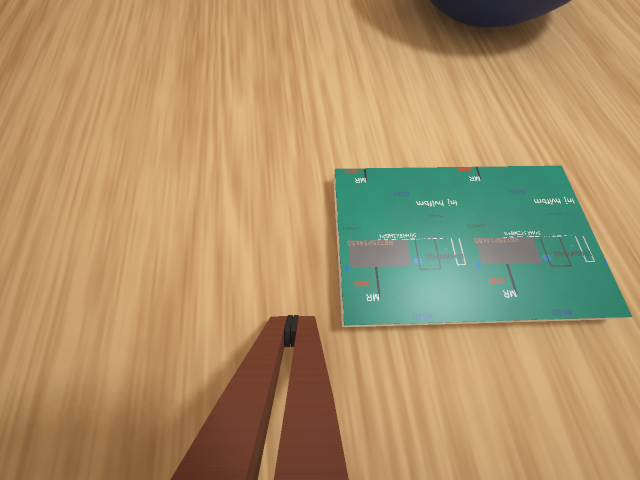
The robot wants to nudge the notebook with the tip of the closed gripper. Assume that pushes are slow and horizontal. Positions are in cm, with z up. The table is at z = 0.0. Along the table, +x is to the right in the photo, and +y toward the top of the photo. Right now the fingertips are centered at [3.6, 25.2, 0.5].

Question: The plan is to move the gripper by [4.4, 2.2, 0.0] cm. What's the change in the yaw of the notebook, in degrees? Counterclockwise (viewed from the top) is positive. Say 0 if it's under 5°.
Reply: 0

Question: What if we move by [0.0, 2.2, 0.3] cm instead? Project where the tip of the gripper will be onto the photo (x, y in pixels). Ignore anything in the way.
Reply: [294, 273]
